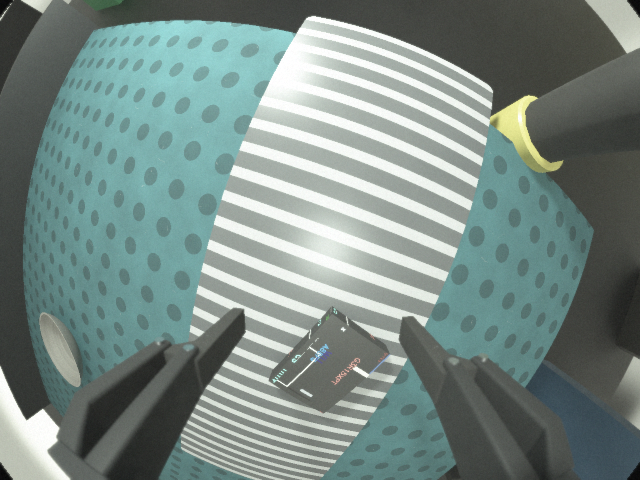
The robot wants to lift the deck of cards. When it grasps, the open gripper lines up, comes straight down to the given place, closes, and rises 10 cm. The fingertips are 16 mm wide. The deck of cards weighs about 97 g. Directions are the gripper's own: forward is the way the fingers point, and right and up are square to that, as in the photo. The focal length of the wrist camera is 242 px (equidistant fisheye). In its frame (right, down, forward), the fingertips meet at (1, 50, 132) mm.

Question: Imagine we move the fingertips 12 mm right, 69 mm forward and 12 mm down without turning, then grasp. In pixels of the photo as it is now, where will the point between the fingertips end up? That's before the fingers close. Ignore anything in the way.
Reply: (338, 306)

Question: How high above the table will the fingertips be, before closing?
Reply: 8 mm

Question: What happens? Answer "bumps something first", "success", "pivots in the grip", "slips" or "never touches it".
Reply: slips
